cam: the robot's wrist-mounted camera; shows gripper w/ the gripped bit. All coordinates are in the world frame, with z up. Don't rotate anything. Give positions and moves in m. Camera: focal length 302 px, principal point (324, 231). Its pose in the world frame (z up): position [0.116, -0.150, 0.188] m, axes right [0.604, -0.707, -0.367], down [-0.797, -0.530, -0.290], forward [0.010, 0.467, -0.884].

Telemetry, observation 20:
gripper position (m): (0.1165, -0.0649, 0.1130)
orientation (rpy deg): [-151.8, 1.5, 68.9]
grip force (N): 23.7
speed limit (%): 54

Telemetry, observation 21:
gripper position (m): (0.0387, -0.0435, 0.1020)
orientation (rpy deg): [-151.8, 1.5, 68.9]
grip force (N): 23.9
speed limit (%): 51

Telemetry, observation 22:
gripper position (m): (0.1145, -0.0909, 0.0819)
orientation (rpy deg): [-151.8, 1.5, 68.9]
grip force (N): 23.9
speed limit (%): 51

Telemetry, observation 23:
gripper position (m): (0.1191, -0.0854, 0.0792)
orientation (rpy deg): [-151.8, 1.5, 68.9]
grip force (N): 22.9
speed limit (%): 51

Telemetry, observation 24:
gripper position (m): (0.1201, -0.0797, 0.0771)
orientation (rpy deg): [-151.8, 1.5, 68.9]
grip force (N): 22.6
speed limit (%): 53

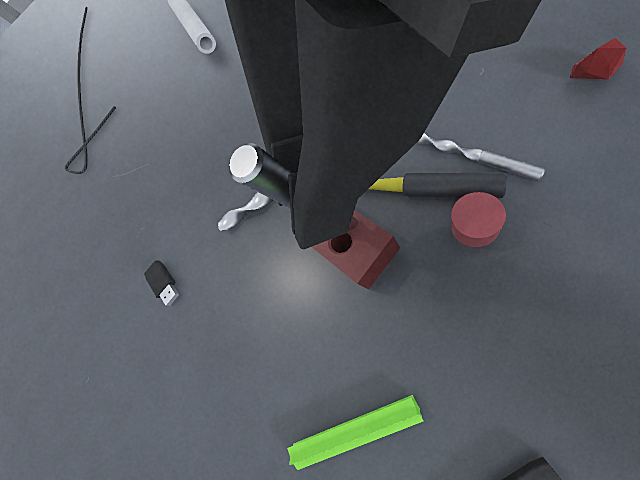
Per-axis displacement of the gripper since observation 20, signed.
(0.0036, -0.0148, -0.0359)

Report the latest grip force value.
22.6 N

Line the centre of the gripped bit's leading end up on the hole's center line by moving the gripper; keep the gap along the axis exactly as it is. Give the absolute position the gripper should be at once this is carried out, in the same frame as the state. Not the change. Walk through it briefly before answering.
Now at (0.1201, -0.0797, 0.0771)
Move by (-0.0100, -0.0012, 0.0000)
x: 0.1201 - 0.0100 = 0.1101
y: -0.0797 - 0.0012 = -0.0809
z: 0.0771 + 0.0000 = 0.0771
Final answer: (0.1101, -0.0809, 0.0771)
